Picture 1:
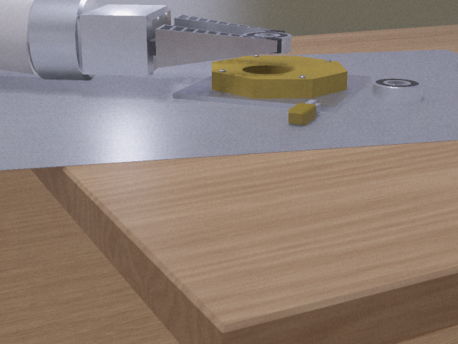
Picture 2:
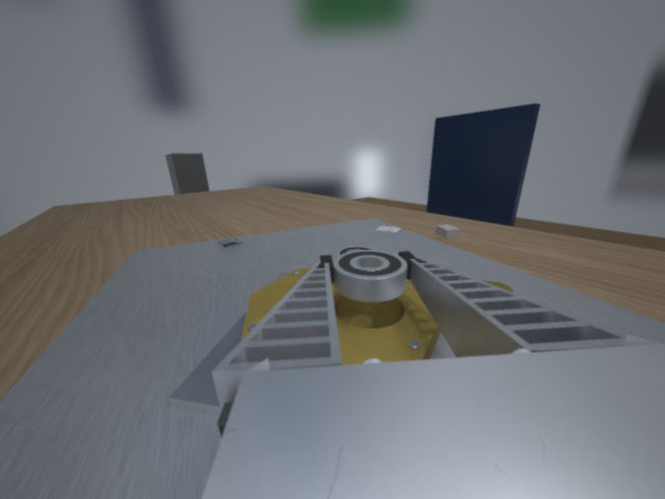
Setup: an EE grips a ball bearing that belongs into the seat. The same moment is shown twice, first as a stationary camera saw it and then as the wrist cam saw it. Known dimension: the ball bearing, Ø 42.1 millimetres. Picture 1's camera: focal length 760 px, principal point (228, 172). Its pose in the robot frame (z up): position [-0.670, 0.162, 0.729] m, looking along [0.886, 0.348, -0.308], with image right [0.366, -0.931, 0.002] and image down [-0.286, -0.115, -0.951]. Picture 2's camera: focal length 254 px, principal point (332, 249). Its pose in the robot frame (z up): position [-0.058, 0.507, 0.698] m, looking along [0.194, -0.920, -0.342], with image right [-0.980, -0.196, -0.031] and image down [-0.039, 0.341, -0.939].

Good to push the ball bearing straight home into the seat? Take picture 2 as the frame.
Yes. It's lined up and straight, so slide it straight in.
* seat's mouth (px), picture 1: (266, 69)
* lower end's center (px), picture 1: (266, 50)
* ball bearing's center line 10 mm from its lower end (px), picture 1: (267, 39)
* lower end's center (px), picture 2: (369, 283)
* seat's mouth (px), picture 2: (368, 306)
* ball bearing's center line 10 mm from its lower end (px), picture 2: (369, 267)
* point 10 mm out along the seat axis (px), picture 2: (369, 292)
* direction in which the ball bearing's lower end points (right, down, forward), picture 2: [0.03, 0.94, 0.34]
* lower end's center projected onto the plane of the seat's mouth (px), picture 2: (368, 306)
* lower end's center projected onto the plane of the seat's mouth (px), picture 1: (266, 69)
